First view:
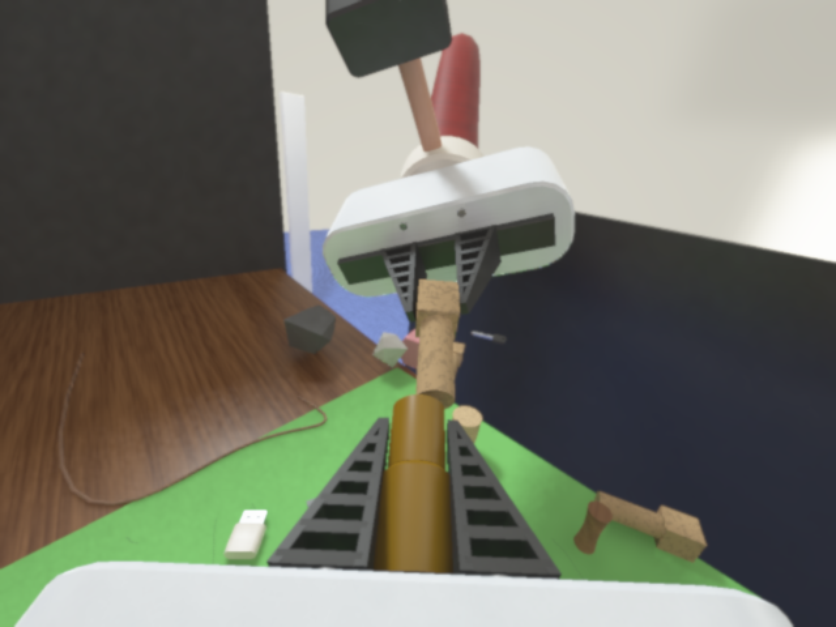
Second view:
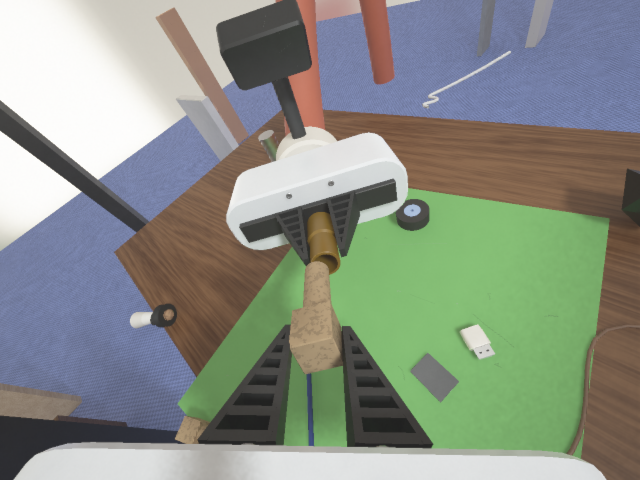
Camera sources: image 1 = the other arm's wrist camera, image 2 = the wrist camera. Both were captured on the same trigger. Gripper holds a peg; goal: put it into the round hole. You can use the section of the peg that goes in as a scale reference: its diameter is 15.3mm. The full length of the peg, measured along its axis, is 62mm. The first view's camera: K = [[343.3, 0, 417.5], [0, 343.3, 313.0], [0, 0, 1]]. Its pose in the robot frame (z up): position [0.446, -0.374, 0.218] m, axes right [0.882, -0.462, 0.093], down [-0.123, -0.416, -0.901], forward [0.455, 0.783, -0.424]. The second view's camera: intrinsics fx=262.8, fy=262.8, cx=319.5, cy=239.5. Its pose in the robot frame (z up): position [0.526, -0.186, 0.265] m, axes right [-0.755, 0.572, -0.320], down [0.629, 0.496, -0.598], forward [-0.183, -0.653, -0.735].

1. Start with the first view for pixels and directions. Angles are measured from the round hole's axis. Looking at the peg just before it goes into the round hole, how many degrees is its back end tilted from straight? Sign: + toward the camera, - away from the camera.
+4°
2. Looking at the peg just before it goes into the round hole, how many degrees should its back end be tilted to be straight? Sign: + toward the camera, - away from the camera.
-4°
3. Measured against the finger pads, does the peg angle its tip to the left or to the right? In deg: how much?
1 degree right
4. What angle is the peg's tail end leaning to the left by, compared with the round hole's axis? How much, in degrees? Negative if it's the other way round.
-1
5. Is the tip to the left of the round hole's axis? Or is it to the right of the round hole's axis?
Right
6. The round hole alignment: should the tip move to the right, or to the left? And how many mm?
6.2 mm left
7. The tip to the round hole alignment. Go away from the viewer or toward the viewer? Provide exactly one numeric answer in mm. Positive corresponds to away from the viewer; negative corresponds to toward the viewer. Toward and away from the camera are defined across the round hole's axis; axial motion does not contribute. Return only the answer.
-0.5
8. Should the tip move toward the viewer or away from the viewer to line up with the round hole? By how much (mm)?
0.5 mm toward
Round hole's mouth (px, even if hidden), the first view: (418, 409)
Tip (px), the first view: (434, 400)
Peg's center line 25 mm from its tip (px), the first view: (436, 350)
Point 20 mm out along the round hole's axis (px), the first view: (420, 368)
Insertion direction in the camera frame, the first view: [-0.03, 0.66, -0.75]
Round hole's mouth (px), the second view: (325, 264)
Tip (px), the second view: (316, 271)
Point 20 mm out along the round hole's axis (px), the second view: (328, 285)
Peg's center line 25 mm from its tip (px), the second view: (317, 298)
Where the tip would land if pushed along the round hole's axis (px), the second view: (316, 267)
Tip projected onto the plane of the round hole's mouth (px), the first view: (435, 410)
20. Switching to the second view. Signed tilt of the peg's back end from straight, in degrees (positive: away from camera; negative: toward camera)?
-4°
